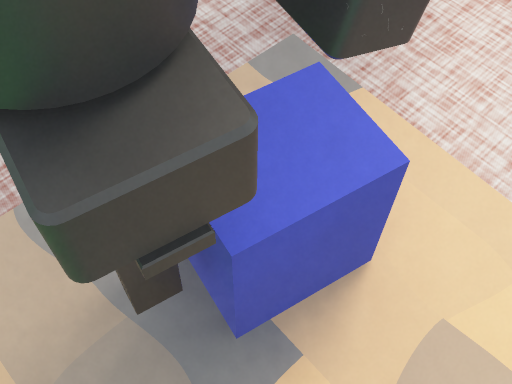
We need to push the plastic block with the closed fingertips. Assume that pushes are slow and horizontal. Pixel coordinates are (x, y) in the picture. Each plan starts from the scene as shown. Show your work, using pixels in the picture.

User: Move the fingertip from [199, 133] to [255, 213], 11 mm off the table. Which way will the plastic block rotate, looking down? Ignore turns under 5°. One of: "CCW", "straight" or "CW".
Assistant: Center of mass: [276, 206]
The line of the push goes through the center of mass.
That leaves almost no lever to turn it.
Answer: straight

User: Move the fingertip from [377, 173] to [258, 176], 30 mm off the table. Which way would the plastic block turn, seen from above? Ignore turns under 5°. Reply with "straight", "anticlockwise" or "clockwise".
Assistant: Center of mass: [276, 206]
Looking along the push, its line passes 22 mm right of the center of mass.
Pushing on the right turns it counterclockwise.
Answer: anticlockwise

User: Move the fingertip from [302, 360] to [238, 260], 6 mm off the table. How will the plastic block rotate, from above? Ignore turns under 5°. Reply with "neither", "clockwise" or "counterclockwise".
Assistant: Center of mass: [276, 206]
Looking along the push, its line passes 19 mm left of the center of mass.
Pushing on the left turns it clockwise.
Answer: clockwise

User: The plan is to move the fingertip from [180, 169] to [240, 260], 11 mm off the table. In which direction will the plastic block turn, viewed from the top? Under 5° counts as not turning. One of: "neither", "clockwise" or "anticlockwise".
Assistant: Center of mass: [276, 206]
Looking along the push, its line passes 19 mm right of the center of mass.
Pushing on the right turns it counterclockwise.
Answer: anticlockwise

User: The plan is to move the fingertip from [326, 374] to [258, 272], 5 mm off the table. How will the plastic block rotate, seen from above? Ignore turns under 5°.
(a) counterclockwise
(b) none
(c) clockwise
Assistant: Center of mass: [276, 206]
Looking along the push, its line passes 13 mm left of the center of mass.
Pushing on the left turns it clockwise.
Answer: c
